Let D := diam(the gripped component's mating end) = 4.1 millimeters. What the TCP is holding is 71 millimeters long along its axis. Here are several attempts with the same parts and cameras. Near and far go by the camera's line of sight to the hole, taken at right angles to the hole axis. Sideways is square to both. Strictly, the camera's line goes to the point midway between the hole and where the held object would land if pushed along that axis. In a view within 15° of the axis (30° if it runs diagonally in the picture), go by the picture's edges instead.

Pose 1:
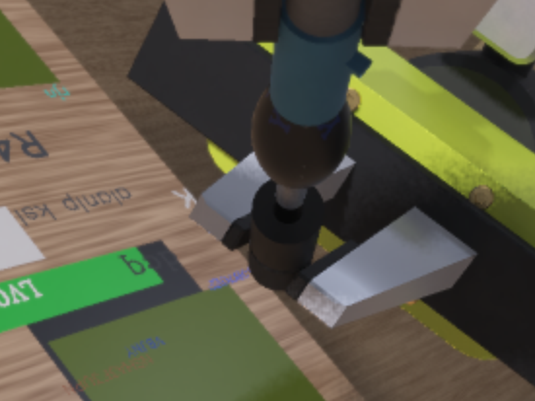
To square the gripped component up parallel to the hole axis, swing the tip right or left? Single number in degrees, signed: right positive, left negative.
0

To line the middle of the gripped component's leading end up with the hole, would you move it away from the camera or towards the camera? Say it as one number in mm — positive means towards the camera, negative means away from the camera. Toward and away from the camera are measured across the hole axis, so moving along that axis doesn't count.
0.0
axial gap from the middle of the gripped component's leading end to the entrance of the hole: 4.2 mm

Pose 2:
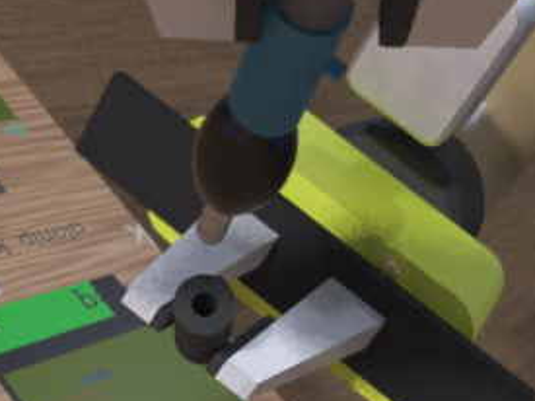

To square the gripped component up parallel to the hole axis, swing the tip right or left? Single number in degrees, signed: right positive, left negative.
10

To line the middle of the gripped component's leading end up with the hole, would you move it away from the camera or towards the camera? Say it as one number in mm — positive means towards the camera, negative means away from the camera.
1.0
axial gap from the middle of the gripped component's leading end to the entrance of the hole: 29.6 mm

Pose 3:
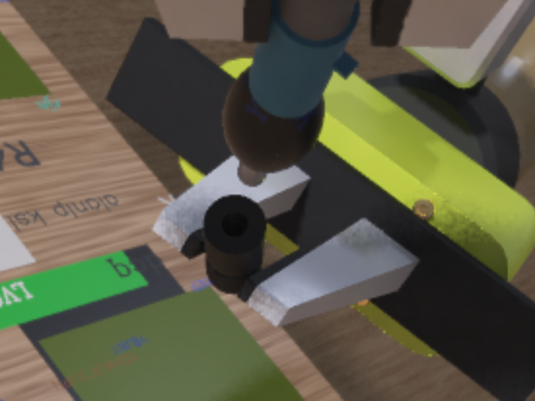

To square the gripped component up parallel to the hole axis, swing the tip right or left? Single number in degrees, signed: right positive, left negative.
6

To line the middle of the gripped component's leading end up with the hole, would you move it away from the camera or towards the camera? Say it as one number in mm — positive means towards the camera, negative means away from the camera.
-2.5
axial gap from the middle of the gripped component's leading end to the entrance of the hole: 25.4 mm

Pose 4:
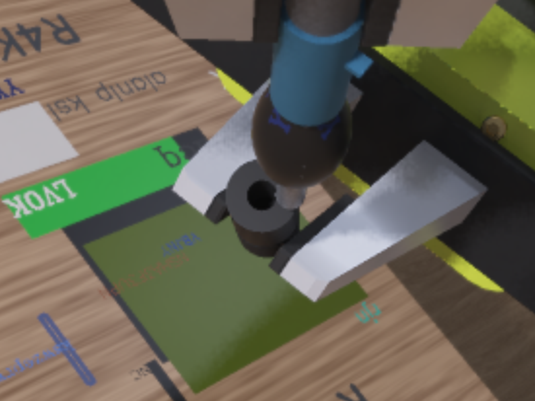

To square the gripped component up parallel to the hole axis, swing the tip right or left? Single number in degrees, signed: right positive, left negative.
5

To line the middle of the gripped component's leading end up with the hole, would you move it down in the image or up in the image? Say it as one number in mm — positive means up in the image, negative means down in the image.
1.1

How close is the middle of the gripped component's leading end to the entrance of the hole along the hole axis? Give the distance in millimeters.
Can't tell exactly from nearly end-on: probably 1 to 16 mm. A look from the side would settle it.

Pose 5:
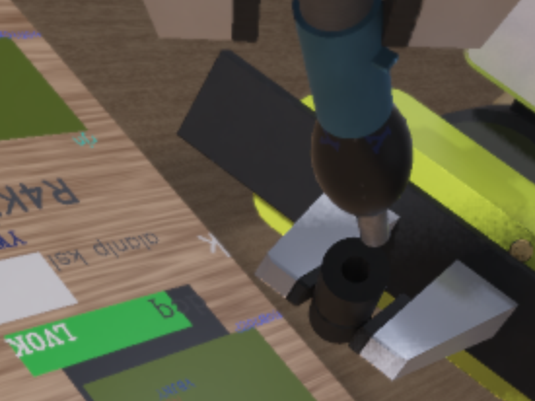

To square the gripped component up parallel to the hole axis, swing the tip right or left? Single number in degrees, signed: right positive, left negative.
-14

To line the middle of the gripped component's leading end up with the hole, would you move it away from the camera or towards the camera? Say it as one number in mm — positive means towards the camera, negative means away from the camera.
-0.2
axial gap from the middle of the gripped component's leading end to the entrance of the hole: 14.1 mm
